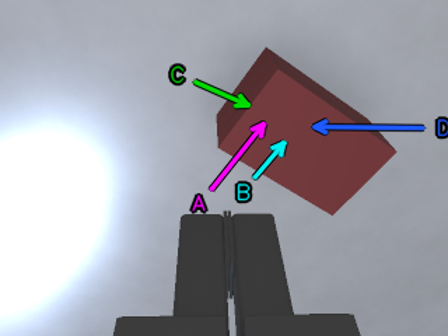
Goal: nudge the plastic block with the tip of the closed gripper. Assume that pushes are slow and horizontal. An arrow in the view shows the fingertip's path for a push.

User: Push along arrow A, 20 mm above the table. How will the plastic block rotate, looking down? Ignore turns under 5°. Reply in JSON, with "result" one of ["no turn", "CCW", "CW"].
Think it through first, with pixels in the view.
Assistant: The push goes from [211, 188] to [263, 124].
In the view, it goes mostly up.
The center of mass is at [299, 132]. Projected to the push's height, it's at [297, 128].
The push's line passes left of the center of mass.
Pushing up, left of the center of mass, turns it clockwise.
Answer: {"result": "CW"}
